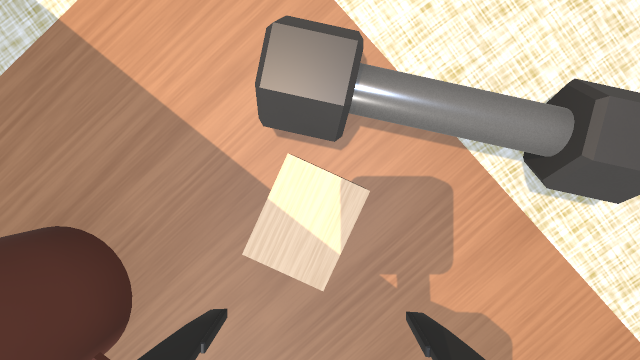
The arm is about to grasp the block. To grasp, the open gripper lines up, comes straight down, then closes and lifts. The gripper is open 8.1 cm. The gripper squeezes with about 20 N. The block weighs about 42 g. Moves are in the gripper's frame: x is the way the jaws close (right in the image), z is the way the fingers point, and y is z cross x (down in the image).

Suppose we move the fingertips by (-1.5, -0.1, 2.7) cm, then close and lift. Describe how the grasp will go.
The fingers miss it, and close on air.
